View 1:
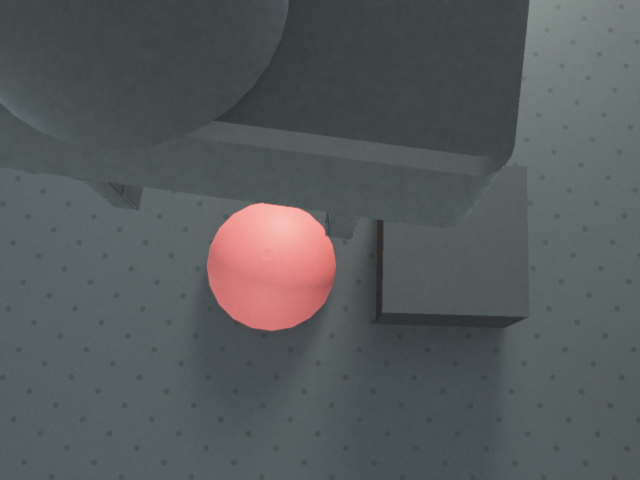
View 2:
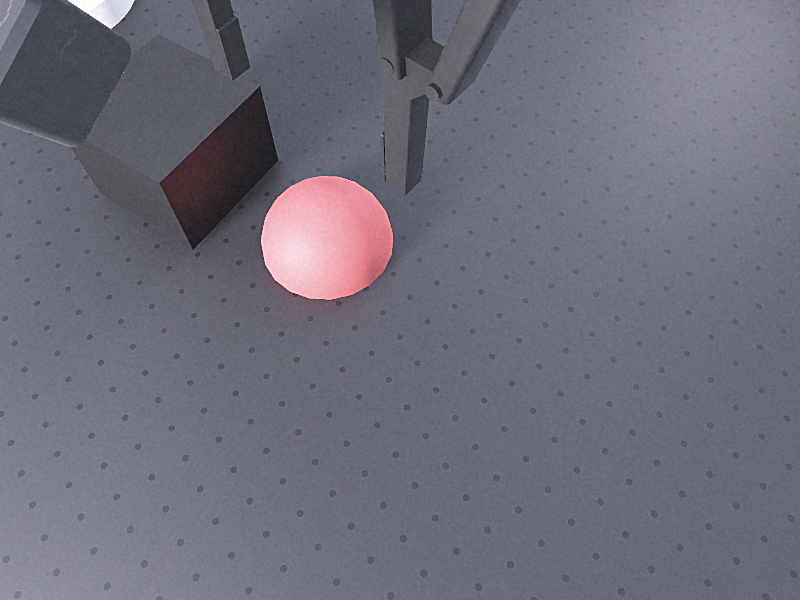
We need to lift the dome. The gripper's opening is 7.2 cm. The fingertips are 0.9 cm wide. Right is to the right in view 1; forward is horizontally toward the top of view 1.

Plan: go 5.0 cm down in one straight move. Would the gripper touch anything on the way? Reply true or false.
false
